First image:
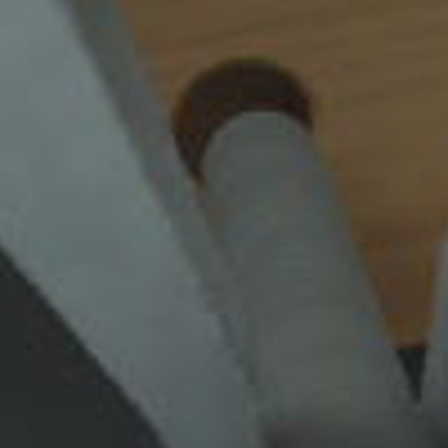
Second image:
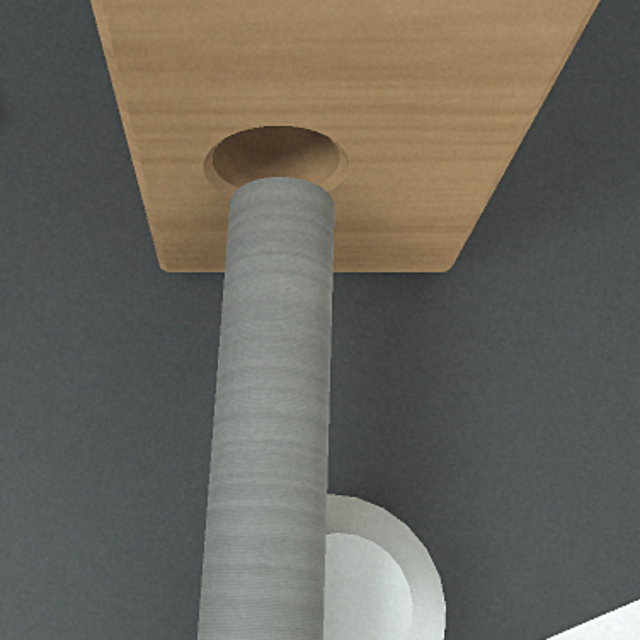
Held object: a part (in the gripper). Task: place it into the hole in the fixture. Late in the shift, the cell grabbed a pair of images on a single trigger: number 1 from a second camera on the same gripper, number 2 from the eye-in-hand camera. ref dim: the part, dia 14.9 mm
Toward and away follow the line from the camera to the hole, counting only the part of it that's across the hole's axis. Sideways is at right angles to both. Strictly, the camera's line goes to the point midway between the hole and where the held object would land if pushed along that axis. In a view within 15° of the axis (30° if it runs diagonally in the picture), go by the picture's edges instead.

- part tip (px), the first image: (261, 168)
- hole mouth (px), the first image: (246, 136)
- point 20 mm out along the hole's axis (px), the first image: (271, 197)
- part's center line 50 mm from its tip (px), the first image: (311, 343)
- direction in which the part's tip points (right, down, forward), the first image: [-0.13, -0.52, 0.85]
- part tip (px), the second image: (282, 206)
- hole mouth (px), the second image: (275, 169)
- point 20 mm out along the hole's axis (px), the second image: (276, 301)
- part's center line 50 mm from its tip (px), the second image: (264, 564)
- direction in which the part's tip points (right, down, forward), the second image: [0.06, -0.94, 0.32]
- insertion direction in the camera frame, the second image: [0.01, -0.96, 0.29]
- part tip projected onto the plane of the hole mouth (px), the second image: (281, 179)
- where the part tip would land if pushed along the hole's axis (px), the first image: (256, 155)

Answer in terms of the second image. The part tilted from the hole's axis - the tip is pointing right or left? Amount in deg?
right, 3°

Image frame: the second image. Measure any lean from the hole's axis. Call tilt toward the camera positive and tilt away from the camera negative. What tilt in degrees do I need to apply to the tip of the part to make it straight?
+2°

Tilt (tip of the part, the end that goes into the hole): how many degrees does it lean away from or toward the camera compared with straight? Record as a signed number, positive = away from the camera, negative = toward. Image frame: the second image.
2°

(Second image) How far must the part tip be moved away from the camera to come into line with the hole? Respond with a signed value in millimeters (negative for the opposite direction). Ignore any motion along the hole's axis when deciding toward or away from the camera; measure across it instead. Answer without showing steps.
-2.8

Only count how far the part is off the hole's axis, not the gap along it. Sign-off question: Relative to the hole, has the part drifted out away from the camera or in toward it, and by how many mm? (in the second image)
Out away from the camera, 2.8 mm

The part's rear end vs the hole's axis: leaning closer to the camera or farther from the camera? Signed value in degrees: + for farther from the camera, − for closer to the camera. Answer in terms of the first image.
-3

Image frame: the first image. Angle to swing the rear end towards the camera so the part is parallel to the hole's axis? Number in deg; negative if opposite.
-3

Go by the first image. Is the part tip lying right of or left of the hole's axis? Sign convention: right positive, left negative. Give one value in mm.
0.2
